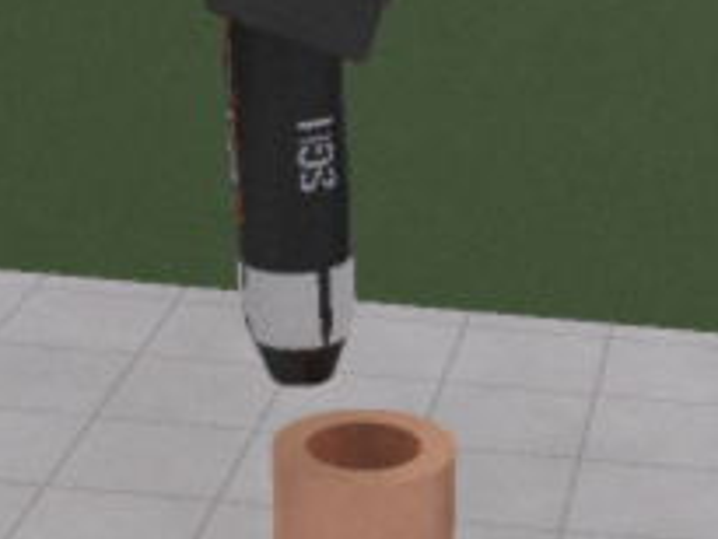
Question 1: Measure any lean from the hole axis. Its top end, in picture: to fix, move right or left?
right
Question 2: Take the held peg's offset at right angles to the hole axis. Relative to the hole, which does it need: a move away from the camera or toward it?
toward
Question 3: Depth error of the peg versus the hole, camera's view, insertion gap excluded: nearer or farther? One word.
farther
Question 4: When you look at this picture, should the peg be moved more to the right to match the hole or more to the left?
right
